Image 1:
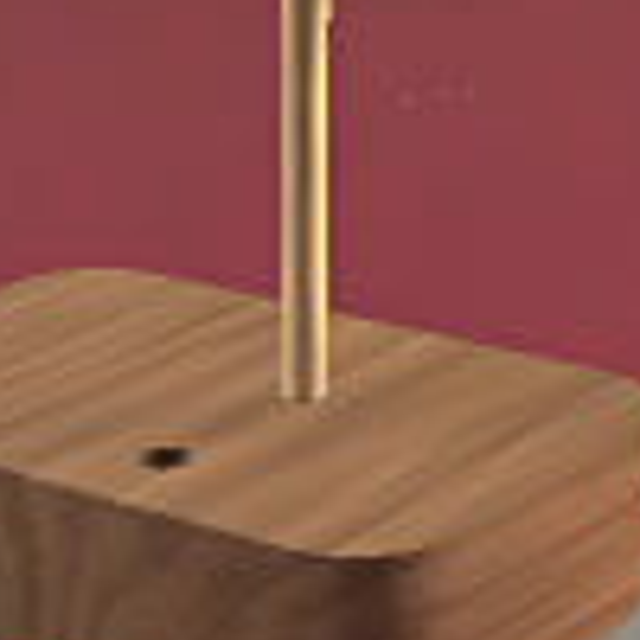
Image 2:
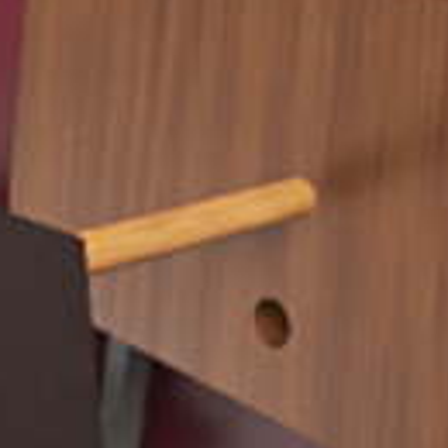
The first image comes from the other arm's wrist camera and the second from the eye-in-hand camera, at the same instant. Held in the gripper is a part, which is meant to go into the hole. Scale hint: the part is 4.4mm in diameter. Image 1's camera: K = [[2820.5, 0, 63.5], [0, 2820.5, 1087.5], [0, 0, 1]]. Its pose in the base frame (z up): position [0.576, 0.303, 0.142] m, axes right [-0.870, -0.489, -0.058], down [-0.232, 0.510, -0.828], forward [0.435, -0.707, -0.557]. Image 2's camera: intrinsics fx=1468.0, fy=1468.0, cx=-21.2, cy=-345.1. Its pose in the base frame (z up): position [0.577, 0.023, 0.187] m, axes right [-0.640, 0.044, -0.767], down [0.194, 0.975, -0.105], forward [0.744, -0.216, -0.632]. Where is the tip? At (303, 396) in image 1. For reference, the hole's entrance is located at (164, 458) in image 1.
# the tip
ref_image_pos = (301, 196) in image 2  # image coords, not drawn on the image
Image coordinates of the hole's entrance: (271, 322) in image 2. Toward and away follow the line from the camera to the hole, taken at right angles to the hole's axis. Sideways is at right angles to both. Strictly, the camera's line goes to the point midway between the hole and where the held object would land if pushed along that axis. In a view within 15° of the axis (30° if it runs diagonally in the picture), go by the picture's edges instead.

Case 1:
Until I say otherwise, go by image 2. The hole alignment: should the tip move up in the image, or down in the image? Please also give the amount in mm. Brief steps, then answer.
Tip at (301, 196), hole at (271, 322)
Gap along the axis ≈ 2.0 mm
Pushed straight in, it lands at (312, 194)
Its miss has a component of 115.3 px up in the image
Scale that way ≈ 8.96 px/mm
Offset = 115.3 / 8.96 = 12.9 mm
Answer: Down, 12.9 mm

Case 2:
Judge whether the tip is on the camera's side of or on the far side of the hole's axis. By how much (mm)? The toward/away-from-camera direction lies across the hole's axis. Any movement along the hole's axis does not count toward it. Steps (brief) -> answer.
Image 2: tip at (301, 196), hole at (271, 322)
Image 1: tip at (303, 396), hole at (164, 458)
Let g be the gap along the axis, d the offset away from image 2's camera, and s the offset downward in image 2
s ≈ -12.9 mm
In image 2 it looks -8.0 mm out along the axis: 0.67 g + 0.75 d + 0.04 s = -8.0
In image 1 it looks 14.5 mm across the axis (right is positive): -0.98 d - 0.22 s = 14.5
Solving: g = 2.2 mm, d = -11.9 mm
Answer: Camera's side, 11.9 mm

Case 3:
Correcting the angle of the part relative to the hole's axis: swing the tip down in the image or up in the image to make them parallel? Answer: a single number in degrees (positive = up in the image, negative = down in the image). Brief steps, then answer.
Tip at (301, 196)
30 mm back along its center line: (133, 241)
If it were straight, that would be at (127, 232)
The difference has a component of 10.3 px down in the image
At about 10.03 px/mm, that's 10.3 / 10.03 = 1.0 mm
Its tail end leans asin(1.0 / 30) = 2° that way, so its tip points up in the image
Answer: -2

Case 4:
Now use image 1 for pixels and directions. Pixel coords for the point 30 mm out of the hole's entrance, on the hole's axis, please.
(152, 154)

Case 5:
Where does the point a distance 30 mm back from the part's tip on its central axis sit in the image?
(304, 98)

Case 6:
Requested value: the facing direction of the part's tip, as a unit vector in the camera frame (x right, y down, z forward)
[0.05, 0.81, 0.59]

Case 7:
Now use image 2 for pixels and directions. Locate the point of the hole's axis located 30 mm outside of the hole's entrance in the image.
(97, 372)

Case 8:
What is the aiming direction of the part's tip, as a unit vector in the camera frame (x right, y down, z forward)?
[0.75, 0.08, 0.66]

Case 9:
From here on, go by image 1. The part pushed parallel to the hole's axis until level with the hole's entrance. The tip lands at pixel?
(303, 415)
